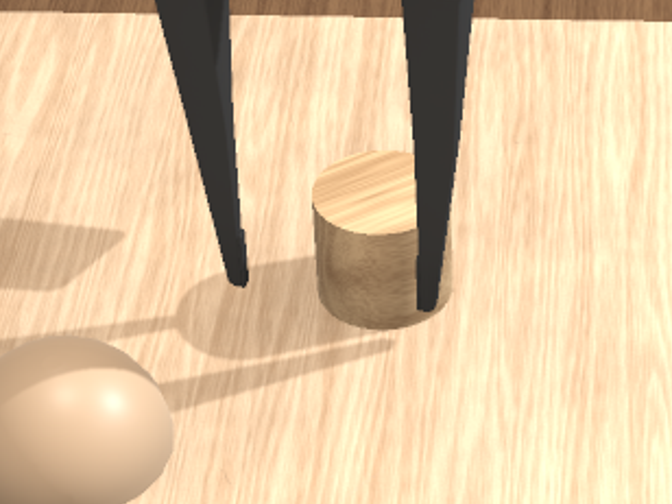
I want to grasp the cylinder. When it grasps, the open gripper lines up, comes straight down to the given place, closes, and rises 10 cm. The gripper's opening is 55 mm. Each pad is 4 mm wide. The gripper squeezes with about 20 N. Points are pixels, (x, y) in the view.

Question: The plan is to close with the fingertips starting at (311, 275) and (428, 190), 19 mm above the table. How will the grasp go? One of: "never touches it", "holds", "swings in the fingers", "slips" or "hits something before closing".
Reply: holds
